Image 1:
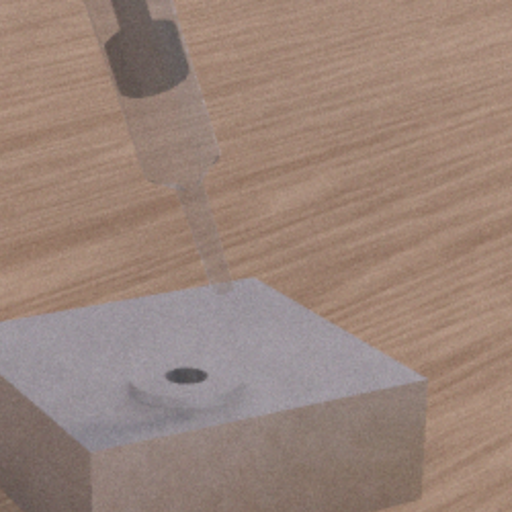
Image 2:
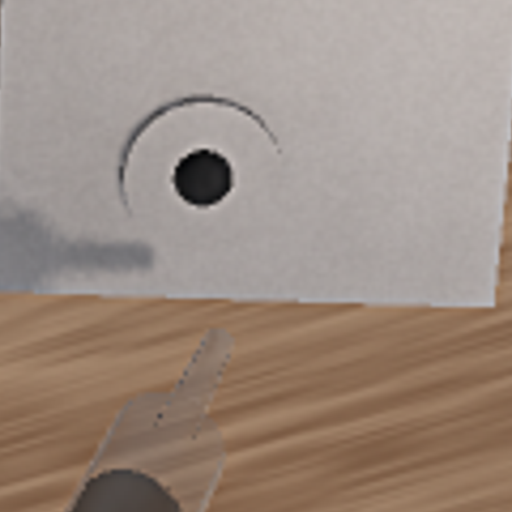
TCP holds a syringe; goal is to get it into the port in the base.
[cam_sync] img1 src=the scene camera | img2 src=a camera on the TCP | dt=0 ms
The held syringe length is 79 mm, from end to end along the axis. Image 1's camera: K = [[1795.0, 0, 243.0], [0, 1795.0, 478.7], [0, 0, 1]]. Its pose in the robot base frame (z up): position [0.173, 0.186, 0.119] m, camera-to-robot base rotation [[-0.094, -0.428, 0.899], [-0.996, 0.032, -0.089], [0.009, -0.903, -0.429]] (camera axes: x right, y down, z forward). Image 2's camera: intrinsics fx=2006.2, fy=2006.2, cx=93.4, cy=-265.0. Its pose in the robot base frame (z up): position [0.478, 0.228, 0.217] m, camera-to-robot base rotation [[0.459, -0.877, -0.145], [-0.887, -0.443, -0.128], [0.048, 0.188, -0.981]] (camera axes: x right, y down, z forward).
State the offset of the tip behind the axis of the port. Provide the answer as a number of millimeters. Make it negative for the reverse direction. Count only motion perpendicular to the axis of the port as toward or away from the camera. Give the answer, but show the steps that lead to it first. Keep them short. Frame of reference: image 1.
Image 1: tip at (223, 288), port at (186, 375)
Image 2: tip at (219, 341), port at (203, 178)
Let g be the gap along the axis, d the offset away from image 1's camera, and s the offset to the right in image 1
s ≈ 5.2 mm
In image 1 it looks 11.8 mm out along the axis: 0.93 g + 0.38 d = 11.8
In image 2 it looks 15.4 mm out along the axis: 0.41 g - 0.64 d + 0.65 s = 15.4
Solving: g = 16.1 mm, d = -8.4 mm
Answer: -8.4

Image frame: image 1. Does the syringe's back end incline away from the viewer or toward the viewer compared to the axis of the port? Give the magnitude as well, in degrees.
Toward, 11°

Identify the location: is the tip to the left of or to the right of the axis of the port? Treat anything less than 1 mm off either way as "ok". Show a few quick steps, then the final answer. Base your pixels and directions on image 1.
Tip at (223, 288), port at (186, 375)
Gap along the axis ≈ 16.2 mm
Pushed straight in, it lands at (223, 398)
Its miss has a component of 36.7 px to the right
Scale that way ≈ 7.05 px/mm
Offset = 36.7 / 7.05 = 5.2 mm
Answer: Right

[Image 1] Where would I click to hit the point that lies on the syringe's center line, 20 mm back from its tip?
(180, 159)

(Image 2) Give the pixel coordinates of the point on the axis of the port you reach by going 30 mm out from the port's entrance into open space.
(237, 314)

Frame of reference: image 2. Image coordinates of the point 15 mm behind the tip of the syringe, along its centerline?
(180, 420)

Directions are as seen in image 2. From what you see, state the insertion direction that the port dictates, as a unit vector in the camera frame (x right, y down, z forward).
[-0.05, -0.19, 0.98]

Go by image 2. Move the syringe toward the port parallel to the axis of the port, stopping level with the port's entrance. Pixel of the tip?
(202, 266)

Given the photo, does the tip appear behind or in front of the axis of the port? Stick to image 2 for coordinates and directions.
Behind
